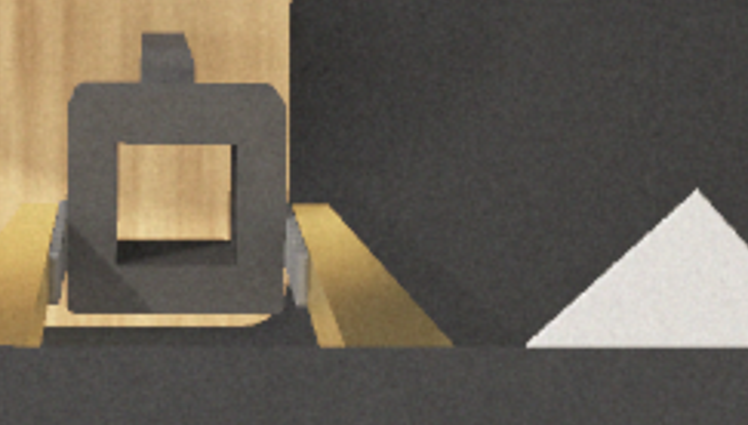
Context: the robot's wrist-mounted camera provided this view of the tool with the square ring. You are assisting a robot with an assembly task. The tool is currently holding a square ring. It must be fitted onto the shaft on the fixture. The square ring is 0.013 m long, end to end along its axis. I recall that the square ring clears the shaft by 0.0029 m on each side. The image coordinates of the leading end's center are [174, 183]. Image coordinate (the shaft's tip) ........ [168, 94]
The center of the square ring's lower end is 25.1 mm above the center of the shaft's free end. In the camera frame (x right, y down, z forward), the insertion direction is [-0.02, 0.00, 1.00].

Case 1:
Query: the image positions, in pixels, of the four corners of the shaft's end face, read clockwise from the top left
[140, 66], [196, 66], [195, 122], [140, 122]
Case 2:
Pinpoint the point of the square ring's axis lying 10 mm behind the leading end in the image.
[175, 199]
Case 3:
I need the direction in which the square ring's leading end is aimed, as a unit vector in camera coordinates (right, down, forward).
[-0.02, 0.00, 1.00]
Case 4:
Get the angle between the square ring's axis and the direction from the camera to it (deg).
10.5 degrees
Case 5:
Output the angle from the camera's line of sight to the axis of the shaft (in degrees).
7.0 degrees
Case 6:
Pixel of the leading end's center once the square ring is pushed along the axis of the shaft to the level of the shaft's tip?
[170, 149]
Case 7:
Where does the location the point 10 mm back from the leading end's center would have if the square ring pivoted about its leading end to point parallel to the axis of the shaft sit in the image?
[175, 199]
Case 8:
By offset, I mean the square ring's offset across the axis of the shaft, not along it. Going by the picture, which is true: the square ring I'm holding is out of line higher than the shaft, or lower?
lower
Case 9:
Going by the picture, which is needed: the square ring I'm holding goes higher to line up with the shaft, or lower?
higher
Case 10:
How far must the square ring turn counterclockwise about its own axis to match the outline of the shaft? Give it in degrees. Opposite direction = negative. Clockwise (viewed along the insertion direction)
0.0
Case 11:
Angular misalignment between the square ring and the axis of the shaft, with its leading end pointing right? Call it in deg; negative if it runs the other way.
0.0
